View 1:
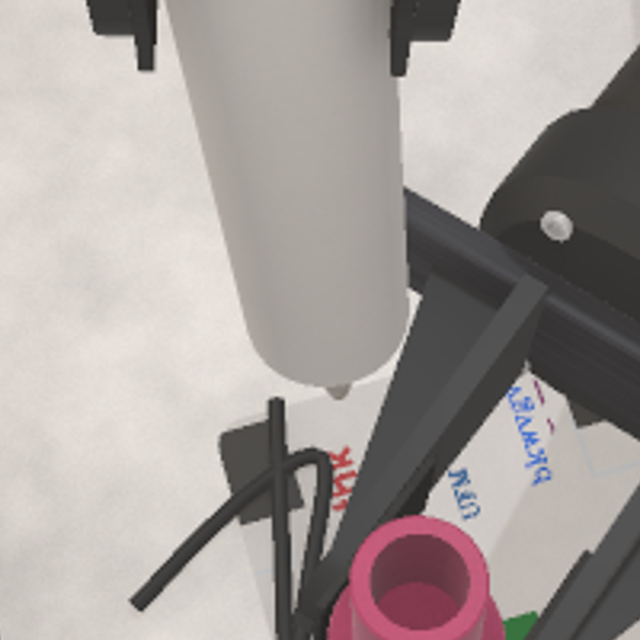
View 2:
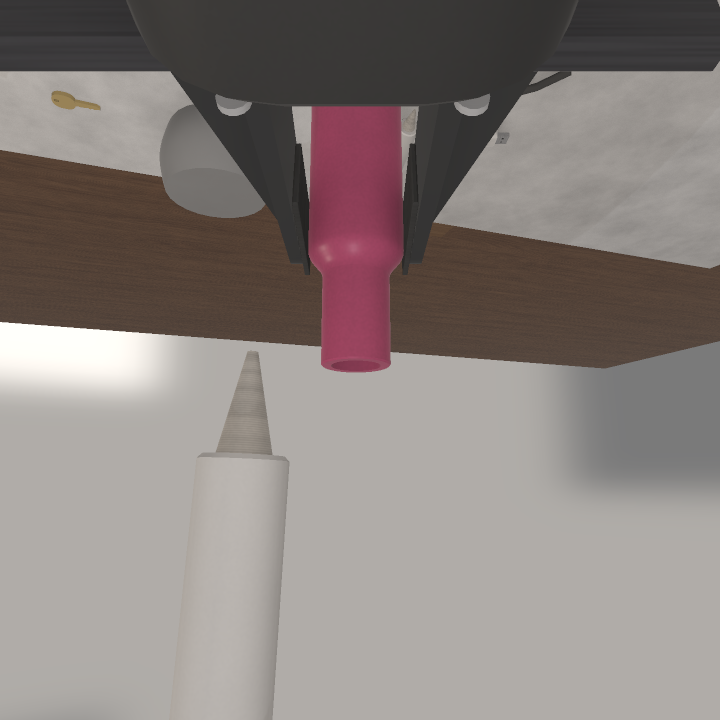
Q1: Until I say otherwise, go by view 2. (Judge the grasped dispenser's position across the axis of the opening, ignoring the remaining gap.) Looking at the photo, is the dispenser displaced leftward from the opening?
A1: Yes

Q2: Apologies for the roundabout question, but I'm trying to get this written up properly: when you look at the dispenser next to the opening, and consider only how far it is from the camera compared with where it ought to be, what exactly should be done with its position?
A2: Move it farther from the camera

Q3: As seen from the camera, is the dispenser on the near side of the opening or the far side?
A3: near

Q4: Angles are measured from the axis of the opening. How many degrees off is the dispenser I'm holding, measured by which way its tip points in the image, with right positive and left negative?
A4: 2.2°

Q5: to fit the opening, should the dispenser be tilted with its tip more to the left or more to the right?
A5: left
